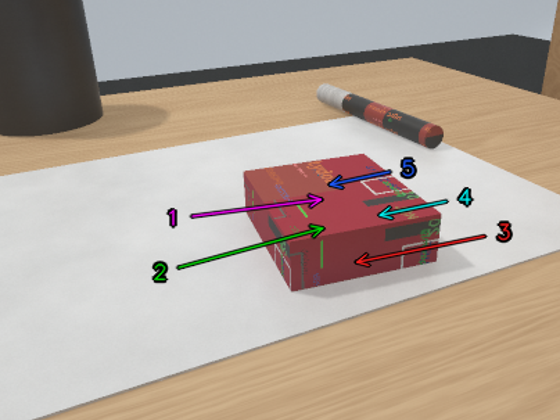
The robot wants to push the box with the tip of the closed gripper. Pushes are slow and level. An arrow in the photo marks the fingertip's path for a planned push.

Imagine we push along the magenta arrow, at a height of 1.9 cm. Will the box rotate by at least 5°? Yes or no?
No
